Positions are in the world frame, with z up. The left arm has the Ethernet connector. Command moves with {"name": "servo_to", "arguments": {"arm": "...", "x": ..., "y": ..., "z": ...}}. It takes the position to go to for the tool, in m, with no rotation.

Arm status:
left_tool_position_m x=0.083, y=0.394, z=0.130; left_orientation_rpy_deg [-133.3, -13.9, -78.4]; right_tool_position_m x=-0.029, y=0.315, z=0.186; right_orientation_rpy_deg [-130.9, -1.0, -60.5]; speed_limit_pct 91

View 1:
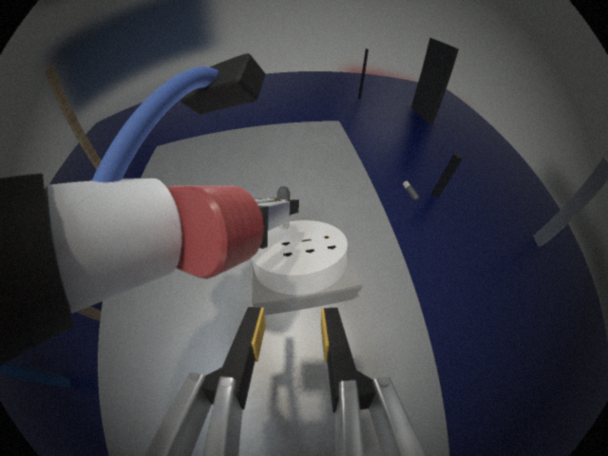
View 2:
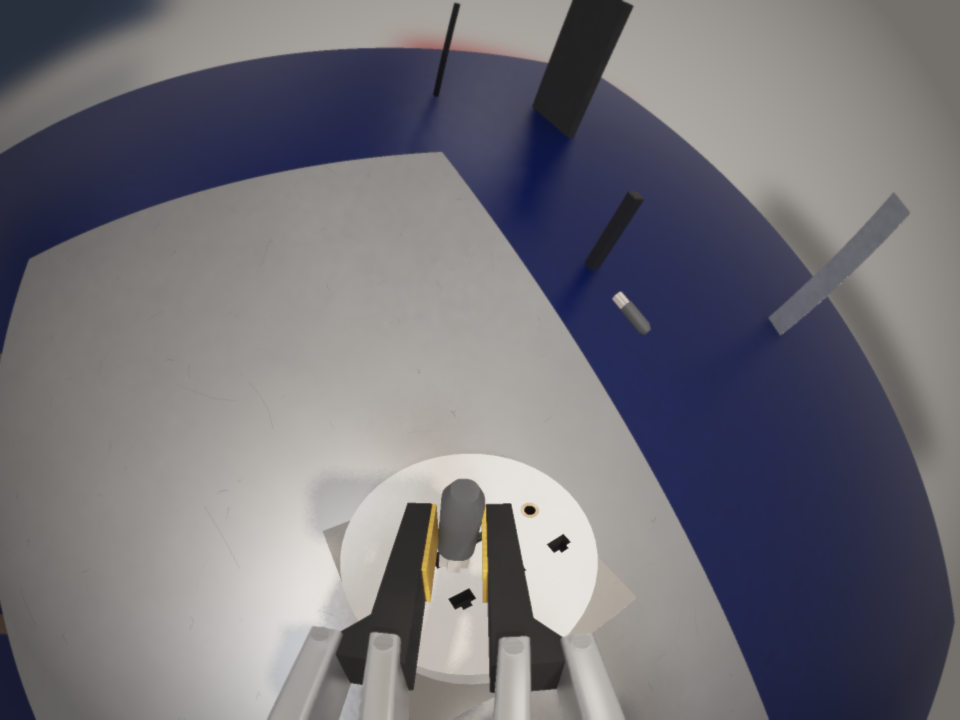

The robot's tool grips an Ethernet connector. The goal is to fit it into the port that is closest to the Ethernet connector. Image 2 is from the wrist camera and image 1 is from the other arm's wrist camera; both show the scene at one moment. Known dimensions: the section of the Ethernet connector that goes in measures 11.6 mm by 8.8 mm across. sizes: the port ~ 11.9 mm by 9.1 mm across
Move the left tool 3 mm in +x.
{"name": "servo_to", "arguments": {"arm": "left", "x": 0.086, "y": 0.394, "z": 0.130}}
